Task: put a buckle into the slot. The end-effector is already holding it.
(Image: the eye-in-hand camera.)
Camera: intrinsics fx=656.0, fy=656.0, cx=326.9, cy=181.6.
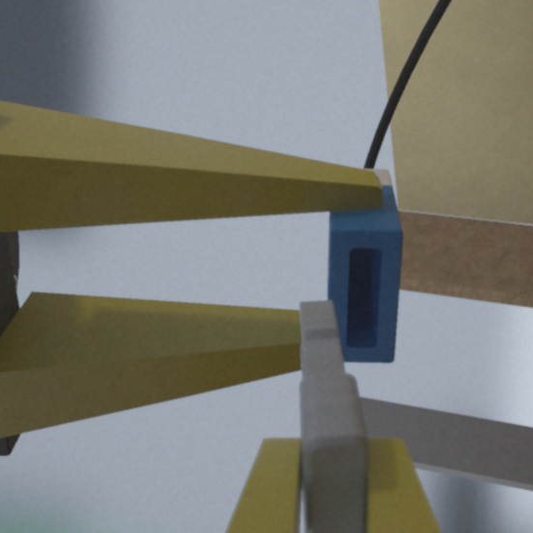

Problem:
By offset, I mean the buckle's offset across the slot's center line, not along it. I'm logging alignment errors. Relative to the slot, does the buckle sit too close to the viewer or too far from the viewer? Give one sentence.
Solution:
It sits too close to the viewer.
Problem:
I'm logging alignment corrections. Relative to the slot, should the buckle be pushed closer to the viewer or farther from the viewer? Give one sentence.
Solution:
It should be pushed farther from the viewer.
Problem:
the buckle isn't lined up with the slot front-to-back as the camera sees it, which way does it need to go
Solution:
back, away from the camera
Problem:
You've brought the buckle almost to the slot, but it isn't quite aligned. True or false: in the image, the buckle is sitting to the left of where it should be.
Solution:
True
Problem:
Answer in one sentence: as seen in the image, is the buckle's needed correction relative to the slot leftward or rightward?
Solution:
Its needed correction is rightward.
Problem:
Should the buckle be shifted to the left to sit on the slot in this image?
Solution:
No
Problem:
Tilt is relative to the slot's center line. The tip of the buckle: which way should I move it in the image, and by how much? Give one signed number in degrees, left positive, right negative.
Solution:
-5°
